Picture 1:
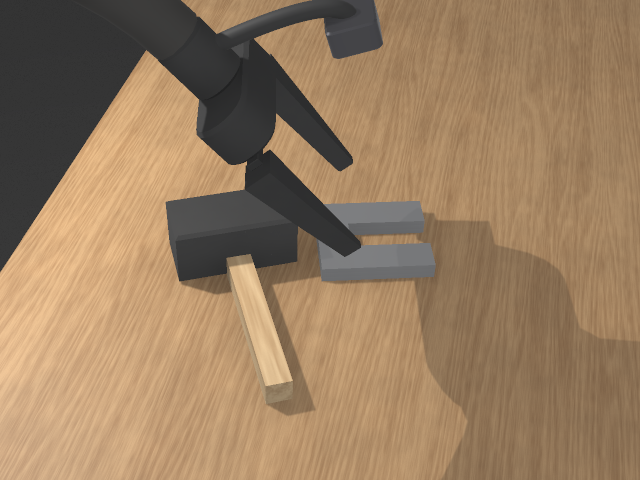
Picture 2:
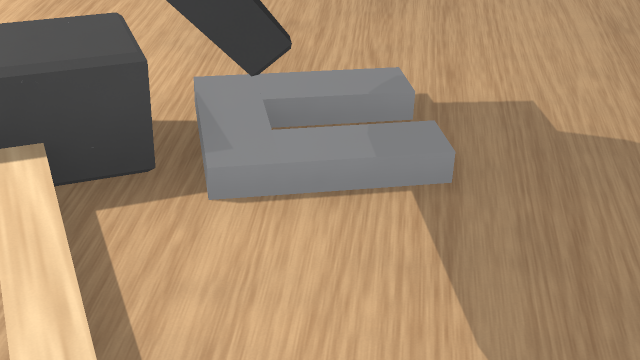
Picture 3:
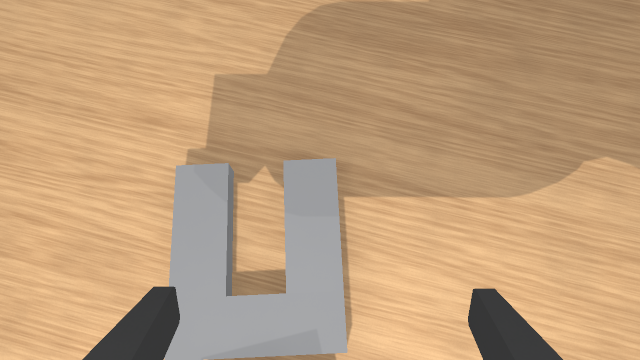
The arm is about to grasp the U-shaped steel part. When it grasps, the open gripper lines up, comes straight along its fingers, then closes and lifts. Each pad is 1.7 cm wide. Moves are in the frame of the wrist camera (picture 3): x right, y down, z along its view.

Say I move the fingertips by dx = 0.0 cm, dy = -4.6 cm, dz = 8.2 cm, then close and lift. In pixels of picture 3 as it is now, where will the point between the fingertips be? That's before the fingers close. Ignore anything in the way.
[323, 179]

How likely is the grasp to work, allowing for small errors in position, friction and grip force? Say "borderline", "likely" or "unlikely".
unlikely
